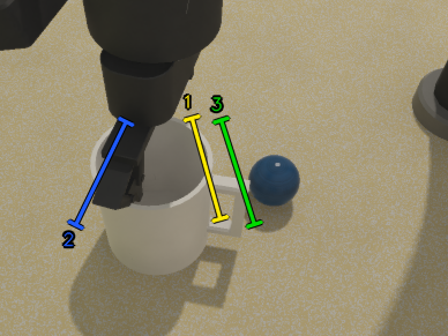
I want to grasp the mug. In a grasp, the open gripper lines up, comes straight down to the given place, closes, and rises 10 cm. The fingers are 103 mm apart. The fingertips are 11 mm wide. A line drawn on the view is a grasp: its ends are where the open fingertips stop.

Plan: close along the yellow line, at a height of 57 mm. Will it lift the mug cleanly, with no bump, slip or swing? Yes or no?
Yes
